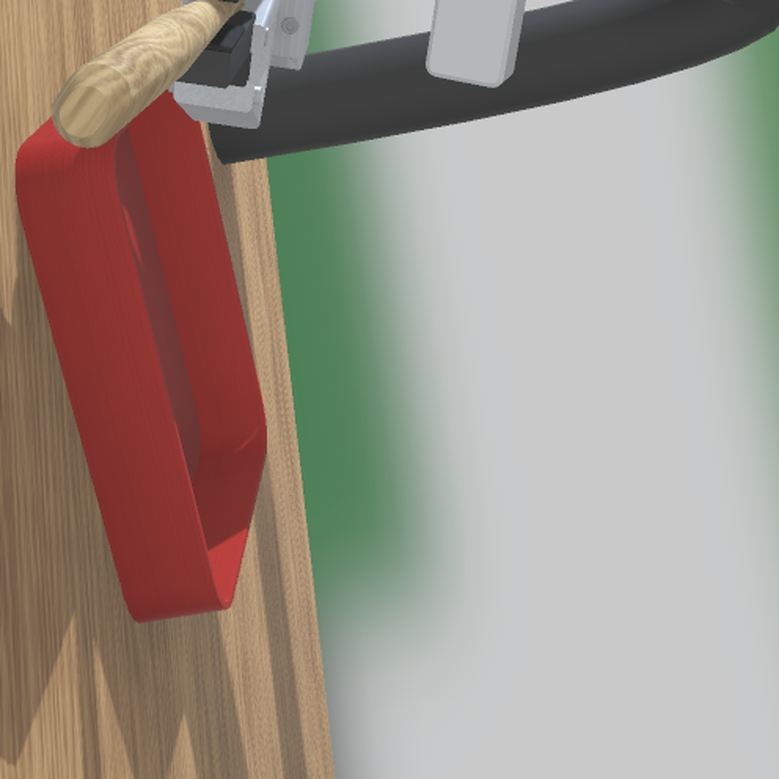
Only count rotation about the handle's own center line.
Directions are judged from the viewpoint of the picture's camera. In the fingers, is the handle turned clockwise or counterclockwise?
clockwise

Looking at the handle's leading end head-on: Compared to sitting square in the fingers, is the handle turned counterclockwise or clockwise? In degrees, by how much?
clockwise, 28°
